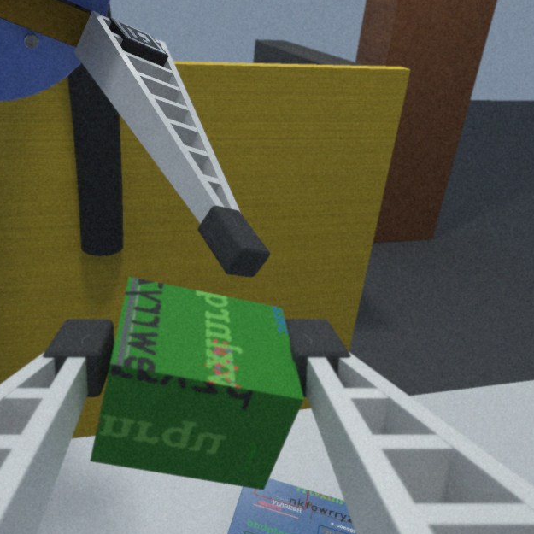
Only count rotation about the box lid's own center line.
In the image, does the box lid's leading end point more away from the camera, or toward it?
away
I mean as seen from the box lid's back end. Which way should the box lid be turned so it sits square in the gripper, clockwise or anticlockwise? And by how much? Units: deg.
13.5 deg anticlockwise
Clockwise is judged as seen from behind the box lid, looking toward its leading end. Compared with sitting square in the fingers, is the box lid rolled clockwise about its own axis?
yes
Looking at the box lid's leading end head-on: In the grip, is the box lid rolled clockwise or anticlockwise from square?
anticlockwise
